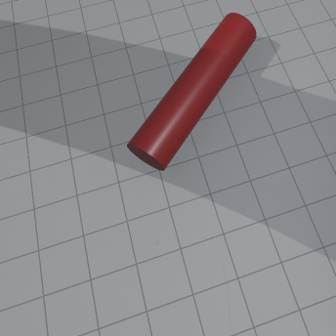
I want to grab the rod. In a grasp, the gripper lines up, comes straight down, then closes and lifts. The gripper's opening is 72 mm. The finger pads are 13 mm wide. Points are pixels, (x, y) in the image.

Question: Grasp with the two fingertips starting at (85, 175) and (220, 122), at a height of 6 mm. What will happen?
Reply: It slips out as the fingers close.
